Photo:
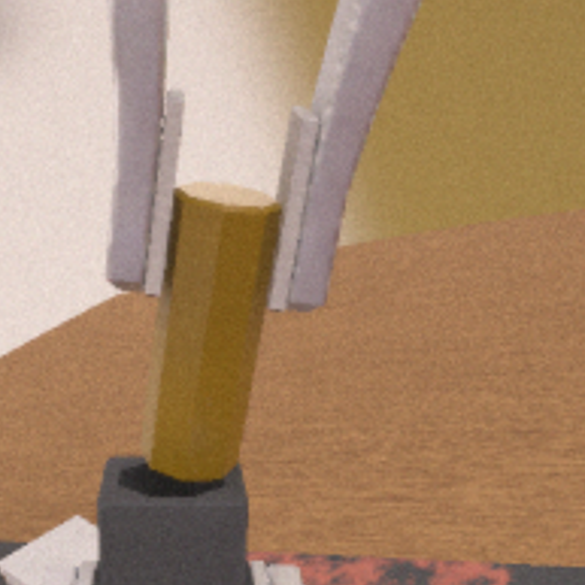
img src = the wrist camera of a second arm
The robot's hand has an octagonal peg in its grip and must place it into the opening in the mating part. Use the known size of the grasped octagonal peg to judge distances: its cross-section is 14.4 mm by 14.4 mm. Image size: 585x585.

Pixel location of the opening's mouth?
(172, 477)
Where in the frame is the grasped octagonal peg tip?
(188, 460)
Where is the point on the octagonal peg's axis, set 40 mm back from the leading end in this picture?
(224, 214)
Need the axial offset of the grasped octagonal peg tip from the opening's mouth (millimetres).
2 mm
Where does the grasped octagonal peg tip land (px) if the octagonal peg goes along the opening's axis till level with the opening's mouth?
(188, 470)
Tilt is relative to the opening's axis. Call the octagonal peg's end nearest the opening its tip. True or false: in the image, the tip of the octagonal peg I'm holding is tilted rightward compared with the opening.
False
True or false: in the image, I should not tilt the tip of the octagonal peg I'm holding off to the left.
True
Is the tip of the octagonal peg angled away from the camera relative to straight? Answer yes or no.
yes
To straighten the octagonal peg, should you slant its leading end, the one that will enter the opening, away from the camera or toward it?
toward
